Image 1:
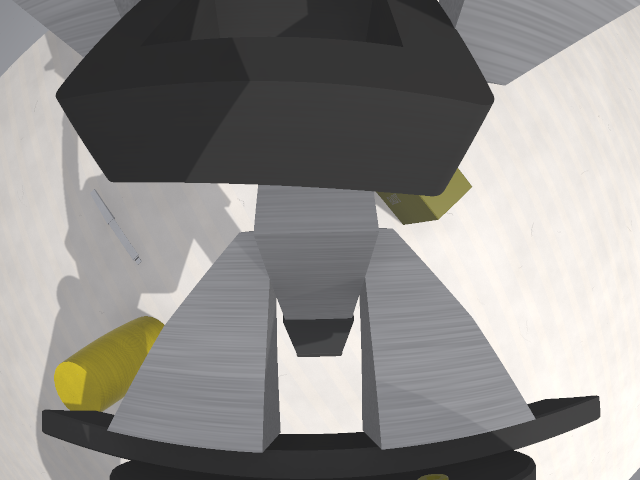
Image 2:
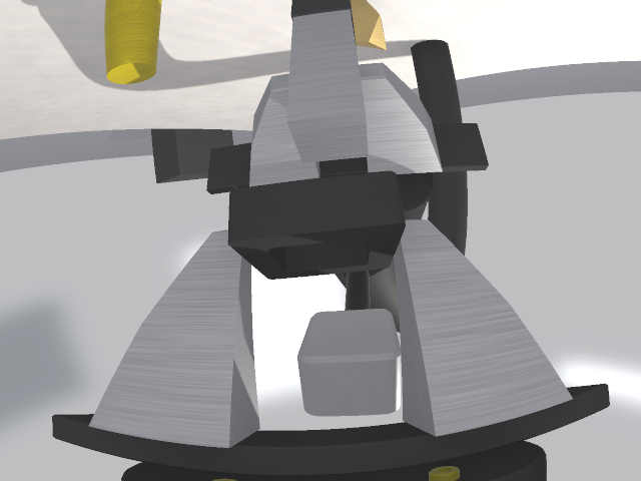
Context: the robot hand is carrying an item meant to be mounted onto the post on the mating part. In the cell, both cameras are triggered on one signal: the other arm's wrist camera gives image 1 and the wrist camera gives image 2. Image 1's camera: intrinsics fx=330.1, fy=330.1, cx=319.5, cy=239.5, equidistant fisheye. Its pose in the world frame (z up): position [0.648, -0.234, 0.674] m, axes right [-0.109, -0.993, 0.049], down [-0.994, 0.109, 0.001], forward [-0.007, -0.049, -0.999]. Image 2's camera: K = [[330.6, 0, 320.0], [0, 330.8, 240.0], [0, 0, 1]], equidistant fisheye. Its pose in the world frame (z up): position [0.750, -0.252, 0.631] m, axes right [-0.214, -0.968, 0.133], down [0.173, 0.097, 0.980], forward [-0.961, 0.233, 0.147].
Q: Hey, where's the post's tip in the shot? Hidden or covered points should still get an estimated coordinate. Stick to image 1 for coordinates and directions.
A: [315, 182]
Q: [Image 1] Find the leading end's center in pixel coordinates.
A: [283, 77]
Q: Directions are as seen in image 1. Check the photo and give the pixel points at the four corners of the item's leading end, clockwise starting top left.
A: [194, 25], [400, 31], [447, 199], [103, 184]
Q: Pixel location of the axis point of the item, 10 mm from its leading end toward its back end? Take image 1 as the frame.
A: [281, 7]
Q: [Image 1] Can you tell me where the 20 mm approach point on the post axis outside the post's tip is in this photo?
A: [313, 89]
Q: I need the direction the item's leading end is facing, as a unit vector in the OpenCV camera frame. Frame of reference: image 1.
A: [-0.05, 0.47, 0.88]
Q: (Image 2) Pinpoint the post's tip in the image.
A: [330, 140]
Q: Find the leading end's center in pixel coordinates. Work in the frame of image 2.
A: [319, 212]
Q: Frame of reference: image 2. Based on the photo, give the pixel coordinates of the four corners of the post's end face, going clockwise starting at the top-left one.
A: [286, 121], [365, 112], [368, 156], [302, 163]
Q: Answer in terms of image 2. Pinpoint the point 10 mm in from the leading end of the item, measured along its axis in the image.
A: [322, 250]
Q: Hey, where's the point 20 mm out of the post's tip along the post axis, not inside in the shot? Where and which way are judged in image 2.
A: [333, 203]
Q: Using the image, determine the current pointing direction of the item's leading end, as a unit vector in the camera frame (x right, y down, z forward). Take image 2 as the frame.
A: [-0.08, -0.94, 0.33]
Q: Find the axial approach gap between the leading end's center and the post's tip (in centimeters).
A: 2.23
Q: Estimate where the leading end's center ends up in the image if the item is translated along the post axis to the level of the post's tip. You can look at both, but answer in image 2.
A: [317, 141]
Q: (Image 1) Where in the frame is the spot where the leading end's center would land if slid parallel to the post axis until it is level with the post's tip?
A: [293, 184]
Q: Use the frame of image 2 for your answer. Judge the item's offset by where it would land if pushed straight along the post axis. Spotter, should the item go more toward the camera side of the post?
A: Yes
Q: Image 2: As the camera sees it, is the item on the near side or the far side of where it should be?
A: the far side
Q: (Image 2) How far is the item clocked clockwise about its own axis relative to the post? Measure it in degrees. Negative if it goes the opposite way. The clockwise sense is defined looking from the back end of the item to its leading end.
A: 4
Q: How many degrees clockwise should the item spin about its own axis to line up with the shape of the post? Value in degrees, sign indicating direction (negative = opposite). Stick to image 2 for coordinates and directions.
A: -4
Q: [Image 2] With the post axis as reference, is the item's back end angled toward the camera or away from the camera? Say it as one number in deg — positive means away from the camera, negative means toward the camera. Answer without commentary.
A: 1
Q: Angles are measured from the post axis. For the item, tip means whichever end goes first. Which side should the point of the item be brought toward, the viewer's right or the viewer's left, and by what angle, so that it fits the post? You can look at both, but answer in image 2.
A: The viewer's right, 3°
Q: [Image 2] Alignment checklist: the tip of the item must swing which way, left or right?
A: right
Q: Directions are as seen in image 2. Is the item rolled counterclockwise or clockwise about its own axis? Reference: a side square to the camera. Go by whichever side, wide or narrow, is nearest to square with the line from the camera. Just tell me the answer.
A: counterclockwise
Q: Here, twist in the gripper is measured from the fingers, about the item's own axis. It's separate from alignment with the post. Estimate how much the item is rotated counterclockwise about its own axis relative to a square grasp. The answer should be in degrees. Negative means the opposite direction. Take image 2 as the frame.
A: 5
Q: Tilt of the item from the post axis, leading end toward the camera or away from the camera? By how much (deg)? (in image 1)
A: 1 degree away
